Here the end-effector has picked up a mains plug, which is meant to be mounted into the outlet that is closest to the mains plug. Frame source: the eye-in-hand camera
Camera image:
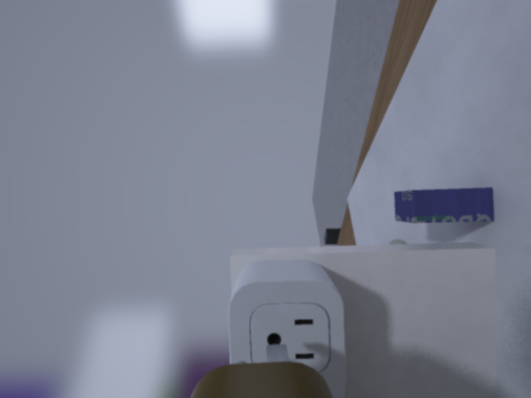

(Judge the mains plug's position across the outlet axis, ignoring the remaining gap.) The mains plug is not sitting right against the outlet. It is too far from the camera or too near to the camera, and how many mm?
Too far from the camera, by 1.2 mm.

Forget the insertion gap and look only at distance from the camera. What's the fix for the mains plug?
Move it toward the camera.

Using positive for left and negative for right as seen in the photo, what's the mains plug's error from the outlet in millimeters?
+10.5 mm
